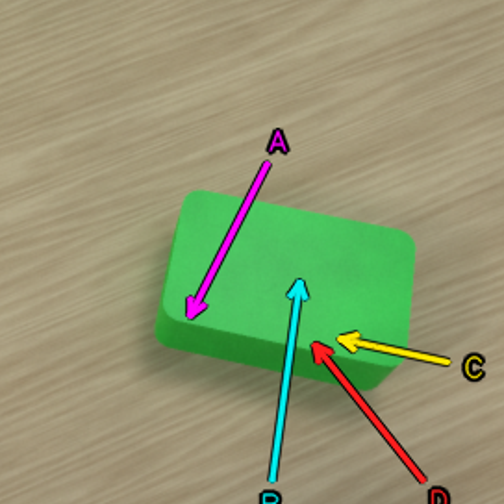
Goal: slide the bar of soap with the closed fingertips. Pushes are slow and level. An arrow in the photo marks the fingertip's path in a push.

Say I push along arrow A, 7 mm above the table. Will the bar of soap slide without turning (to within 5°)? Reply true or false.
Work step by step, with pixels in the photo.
The push goes from [267, 164] to [190, 315].
In the photo, it goes mostly down.
The center of mass is at [281, 289]. Projected to the push's height, it's at [278, 295].
The push's line passes left of the center of mass.
Pushing down, left of the center of mass, turns it counterclockwise.
Answer: false
